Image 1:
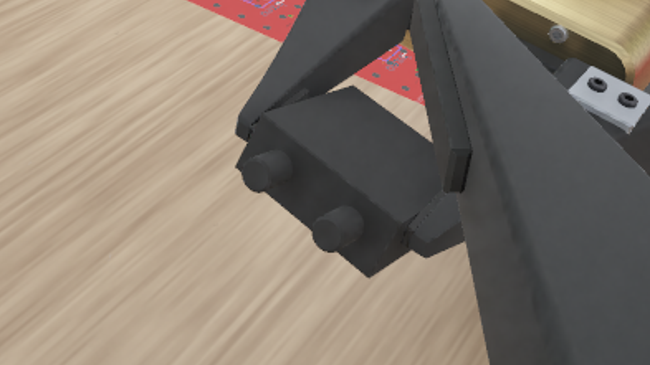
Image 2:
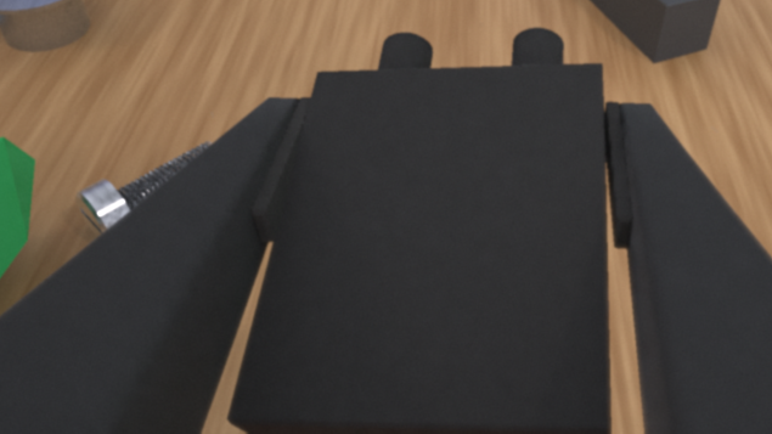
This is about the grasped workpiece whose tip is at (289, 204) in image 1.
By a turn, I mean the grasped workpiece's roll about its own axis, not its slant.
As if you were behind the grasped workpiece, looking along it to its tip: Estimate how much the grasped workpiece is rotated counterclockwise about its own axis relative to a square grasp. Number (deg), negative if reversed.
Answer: 5.7
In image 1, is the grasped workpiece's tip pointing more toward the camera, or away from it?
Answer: toward
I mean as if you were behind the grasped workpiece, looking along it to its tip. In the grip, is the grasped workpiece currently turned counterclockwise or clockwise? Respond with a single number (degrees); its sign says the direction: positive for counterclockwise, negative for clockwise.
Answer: 5.7
